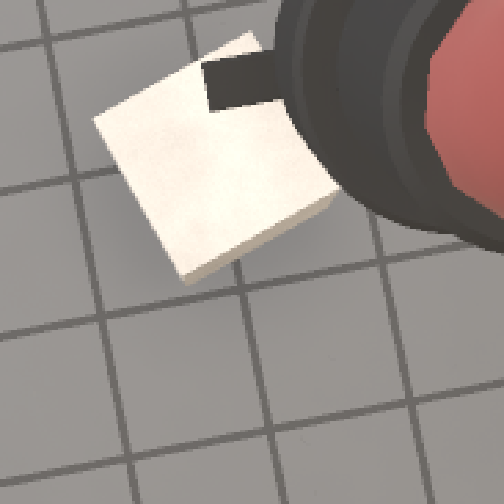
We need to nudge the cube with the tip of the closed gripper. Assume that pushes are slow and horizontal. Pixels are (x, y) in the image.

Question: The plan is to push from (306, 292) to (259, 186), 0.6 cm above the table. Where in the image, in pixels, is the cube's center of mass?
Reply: (216, 165)

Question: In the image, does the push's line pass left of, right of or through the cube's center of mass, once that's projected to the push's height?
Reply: Right of it

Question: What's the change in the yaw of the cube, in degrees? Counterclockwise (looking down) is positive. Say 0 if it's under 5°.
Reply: 14
